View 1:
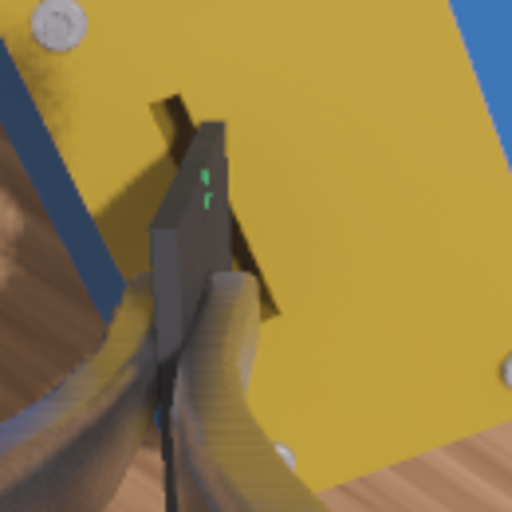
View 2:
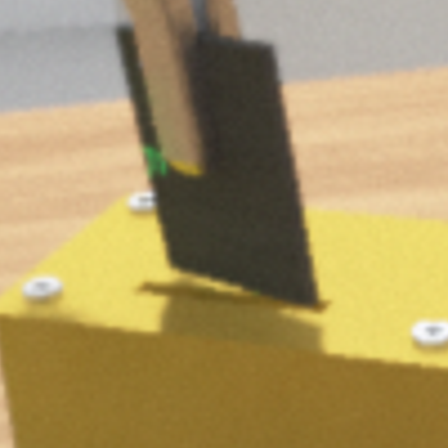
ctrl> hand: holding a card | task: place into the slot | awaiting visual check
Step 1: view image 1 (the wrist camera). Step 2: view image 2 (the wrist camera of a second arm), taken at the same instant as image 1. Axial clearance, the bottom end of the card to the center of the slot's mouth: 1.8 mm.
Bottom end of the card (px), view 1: [220, 238]
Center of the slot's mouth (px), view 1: [216, 214]
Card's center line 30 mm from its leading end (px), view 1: [174, 367]
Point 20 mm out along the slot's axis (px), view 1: [210, 299]
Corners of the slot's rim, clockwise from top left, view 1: [148, 106], [178, 94], [280, 316], [251, 327]
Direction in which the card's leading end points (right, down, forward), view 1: [0.00, -0.33, 0.94]
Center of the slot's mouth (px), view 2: [231, 296]
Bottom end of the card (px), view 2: [242, 285]
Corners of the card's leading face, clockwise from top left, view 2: [168, 270], [180, 263], [321, 302], [309, 310]
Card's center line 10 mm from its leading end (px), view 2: [227, 211]
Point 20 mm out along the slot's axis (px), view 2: [215, 141]
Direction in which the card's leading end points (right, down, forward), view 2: [0.14, 0.86, 0.49]
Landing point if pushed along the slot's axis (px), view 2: [243, 299]
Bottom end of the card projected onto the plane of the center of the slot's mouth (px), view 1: [220, 232]
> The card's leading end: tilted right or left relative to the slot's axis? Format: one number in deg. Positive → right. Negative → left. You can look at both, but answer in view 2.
6
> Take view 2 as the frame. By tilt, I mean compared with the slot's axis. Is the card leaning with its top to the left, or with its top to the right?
Top to the left
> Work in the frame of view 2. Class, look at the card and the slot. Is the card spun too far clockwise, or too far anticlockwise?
clockwise
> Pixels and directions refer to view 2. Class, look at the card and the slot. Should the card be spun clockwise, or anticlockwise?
anticlockwise
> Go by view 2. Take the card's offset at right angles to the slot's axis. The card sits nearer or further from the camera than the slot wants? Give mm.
Nearer, 1.1 mm.
